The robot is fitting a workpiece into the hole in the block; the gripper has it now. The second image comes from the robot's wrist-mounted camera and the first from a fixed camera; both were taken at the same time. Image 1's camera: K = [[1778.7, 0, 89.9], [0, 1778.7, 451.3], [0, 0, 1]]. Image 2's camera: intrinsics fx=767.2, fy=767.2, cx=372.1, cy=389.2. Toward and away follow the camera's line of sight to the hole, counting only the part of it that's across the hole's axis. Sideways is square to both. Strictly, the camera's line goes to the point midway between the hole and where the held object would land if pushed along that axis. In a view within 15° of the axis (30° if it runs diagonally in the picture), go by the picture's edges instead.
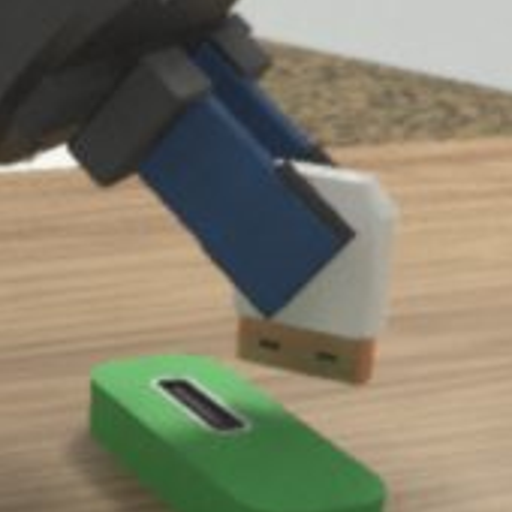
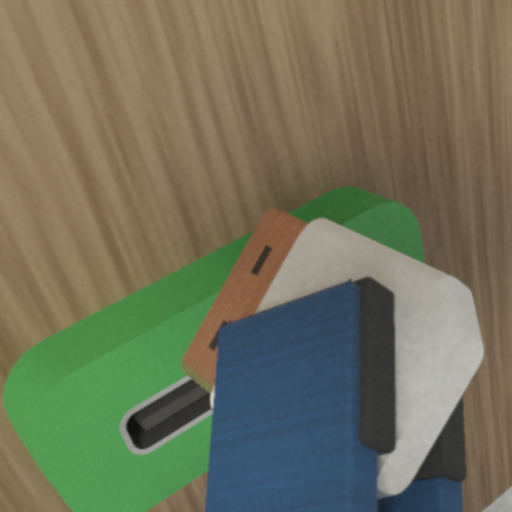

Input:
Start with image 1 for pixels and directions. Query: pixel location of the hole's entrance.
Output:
(199, 403)
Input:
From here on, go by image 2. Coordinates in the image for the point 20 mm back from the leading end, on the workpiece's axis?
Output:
(319, 346)
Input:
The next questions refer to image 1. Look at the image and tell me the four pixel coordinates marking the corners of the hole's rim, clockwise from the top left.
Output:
(151, 381), (184, 377), (250, 427), (216, 432)
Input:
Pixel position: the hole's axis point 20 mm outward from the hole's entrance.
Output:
(207, 312)
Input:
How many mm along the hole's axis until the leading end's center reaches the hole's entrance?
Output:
8.7 mm
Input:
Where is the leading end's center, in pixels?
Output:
(302, 367)
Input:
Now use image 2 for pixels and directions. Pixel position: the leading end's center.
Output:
(238, 295)
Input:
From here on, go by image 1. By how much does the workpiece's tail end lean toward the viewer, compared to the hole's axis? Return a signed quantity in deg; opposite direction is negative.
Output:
+1
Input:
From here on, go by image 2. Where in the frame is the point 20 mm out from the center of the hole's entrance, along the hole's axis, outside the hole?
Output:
(269, 445)
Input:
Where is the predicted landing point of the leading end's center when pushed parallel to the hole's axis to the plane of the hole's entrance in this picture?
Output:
(209, 277)
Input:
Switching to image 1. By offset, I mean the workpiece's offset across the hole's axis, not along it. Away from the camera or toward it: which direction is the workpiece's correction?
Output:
Toward the camera.
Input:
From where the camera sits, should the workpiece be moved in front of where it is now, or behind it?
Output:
in front
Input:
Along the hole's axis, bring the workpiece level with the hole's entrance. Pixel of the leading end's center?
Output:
(298, 406)
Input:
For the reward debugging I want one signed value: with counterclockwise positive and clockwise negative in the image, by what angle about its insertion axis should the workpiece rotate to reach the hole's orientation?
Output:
-38°
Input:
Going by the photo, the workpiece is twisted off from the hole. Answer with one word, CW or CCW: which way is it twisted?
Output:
CCW
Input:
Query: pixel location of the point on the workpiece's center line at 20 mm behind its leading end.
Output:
(310, 275)
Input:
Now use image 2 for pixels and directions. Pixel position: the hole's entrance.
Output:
(204, 392)
